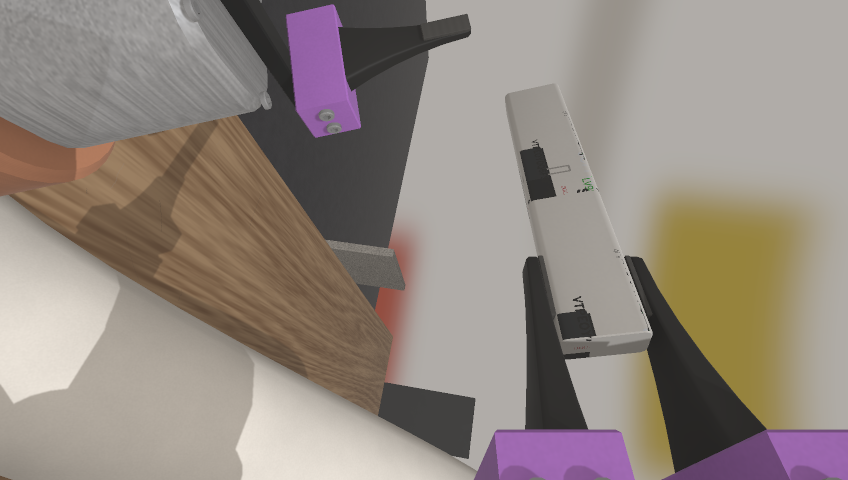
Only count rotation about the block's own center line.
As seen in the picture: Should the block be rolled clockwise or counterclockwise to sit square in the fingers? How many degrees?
clockwise, 14°

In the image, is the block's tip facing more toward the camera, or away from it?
away
